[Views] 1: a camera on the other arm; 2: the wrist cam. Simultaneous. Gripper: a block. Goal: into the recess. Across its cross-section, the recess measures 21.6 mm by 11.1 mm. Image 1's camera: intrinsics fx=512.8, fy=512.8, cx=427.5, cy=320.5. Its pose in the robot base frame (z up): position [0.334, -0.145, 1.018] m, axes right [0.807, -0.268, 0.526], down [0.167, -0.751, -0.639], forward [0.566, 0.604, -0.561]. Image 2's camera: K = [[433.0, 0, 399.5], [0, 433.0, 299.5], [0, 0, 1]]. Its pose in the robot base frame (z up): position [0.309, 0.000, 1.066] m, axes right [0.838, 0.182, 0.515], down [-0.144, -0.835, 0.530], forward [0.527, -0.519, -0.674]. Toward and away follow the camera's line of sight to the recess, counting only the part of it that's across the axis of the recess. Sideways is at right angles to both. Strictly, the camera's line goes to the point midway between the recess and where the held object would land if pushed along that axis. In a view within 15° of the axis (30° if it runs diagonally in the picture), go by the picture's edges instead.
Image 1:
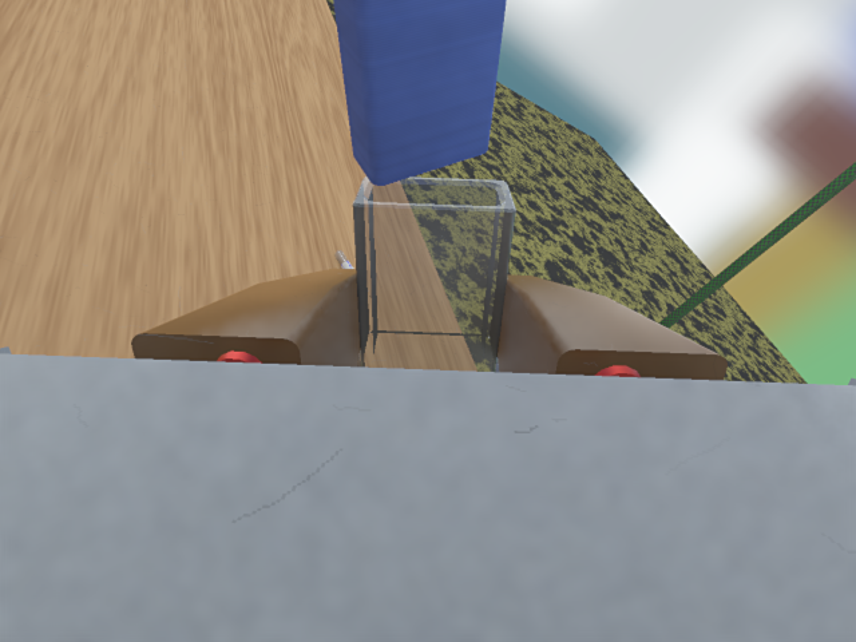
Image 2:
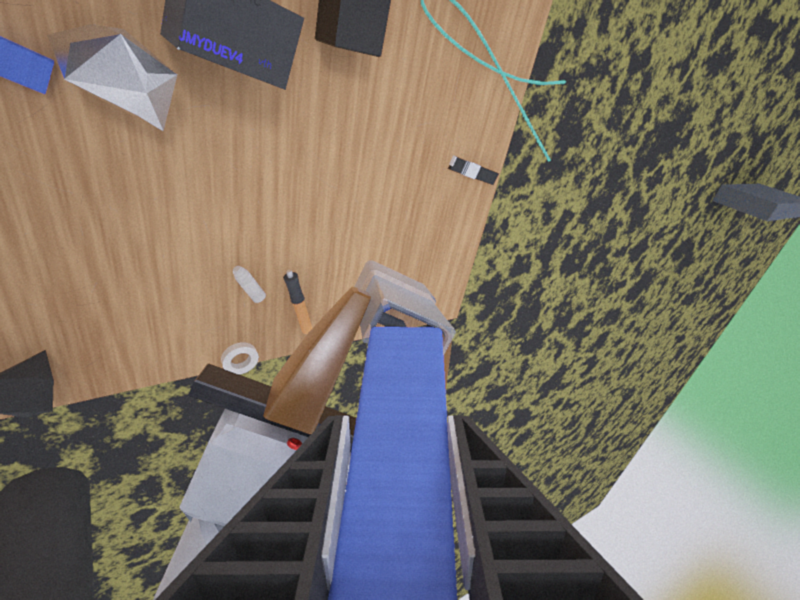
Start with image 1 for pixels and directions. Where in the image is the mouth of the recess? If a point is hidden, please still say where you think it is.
(434, 191)

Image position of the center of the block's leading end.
(421, 152)

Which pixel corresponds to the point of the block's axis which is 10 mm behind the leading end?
(421, 93)

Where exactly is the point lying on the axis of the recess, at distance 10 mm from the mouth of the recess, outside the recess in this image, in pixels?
(437, 128)

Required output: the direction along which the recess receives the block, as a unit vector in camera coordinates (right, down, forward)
[-0.03, 0.84, 0.54]

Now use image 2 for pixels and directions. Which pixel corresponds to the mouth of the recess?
(409, 336)

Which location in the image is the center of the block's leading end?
(406, 340)

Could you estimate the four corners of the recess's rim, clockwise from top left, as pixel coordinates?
(386, 306), (448, 334), (432, 364), (370, 338)

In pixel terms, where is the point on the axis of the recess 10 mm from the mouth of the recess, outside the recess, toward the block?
(415, 348)

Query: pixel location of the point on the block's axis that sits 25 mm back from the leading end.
(402, 407)

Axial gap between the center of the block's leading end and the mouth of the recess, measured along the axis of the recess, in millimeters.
6.3 mm

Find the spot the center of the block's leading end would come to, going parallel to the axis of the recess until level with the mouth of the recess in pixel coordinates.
(402, 333)

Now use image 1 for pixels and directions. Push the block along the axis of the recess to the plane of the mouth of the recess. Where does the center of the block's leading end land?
(420, 190)

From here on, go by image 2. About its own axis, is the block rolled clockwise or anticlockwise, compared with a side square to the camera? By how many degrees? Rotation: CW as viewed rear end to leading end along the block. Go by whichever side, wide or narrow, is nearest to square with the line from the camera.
anticlockwise, 2.5°

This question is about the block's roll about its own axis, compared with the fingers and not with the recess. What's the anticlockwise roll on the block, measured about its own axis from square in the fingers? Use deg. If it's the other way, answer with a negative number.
0.9

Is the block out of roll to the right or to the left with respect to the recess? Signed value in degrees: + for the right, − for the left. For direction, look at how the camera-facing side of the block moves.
-28.5

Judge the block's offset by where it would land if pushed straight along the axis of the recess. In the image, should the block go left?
No

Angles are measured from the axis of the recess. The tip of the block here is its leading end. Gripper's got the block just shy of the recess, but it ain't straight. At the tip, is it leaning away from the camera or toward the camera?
Toward

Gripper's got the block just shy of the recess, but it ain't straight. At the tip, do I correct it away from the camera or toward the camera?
Away

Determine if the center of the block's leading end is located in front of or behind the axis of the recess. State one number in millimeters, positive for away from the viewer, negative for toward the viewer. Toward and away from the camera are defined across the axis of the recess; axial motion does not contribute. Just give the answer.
-1.9

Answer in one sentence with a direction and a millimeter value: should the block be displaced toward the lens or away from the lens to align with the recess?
It should be displaced 1.9 mm away from the lens.

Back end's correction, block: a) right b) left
a

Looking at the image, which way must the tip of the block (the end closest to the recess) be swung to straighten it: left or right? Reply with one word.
left

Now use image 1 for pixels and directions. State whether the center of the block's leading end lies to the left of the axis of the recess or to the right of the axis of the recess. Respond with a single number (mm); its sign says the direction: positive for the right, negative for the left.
-2.4

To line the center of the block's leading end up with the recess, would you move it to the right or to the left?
right
